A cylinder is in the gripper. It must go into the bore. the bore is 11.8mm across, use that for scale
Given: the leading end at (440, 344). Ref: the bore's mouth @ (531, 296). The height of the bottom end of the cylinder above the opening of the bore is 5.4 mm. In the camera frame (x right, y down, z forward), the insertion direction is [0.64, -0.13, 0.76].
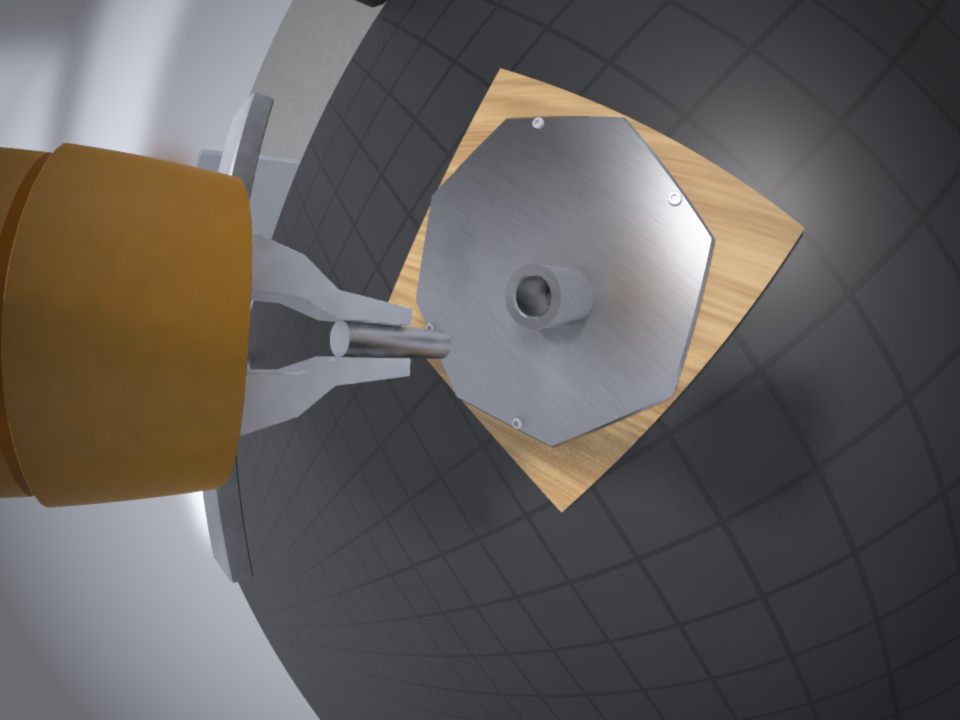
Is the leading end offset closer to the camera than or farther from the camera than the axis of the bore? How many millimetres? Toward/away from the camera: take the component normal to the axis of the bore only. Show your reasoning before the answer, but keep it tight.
Leading end at (440, 344), bore at (531, 296)
Gap along the axis ≈ 5.4 mm
Pushed straight in, it lands at (451, 343)
Its miss has a component of 83.5 px farther from the camera
Scale that way ≈ 2.52 px/mm
Offset = 83.5 / 2.52 = 33.1 mm
So: 33.1 mm farther
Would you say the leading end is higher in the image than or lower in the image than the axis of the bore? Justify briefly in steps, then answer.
Leading end at (440, 344), bore at (531, 296)
Gap along the axis ≈ 5.4 mm
Pushed straight in, it lands at (451, 343)
Its miss has a component of 39.7 px down in the image
Scale that way ≈ 3.24 px/mm
Offset = 39.7 / 3.24 = 12.3 mm
So: Lower
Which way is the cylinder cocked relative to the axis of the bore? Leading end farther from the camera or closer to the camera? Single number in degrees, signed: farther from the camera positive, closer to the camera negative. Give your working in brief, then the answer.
If it were straight, the cylinder would be seen about 46° from end-on
It's seen about 42° from end-on
Its back end leans 46 - 42 = 4° closer to the camera, so its leading end points farther from the camera
So: 4
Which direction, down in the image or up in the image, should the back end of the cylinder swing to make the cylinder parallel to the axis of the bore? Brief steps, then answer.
Leading end at (440, 344)
30 mm back along its center line: (367, 340)
If it were straight, that would be at (363, 356)
The difference has a component of 15.4 px up in the image
At about 3.65 px/mm, that's 15.4 / 3.65 = 4.2 mm
Its back end leans asin(4.2 / 30) = 8° that way, so its leading end points down in the image
So: Down
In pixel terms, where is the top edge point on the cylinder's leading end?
(440, 330)
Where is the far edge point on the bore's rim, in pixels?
(514, 298)
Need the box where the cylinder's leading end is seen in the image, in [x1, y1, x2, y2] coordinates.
[429, 330, 451, 359]
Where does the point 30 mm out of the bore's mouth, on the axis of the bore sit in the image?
(459, 296)
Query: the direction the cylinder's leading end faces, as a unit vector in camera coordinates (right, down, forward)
[0.59, 0.01, 0.81]
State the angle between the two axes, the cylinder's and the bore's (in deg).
9
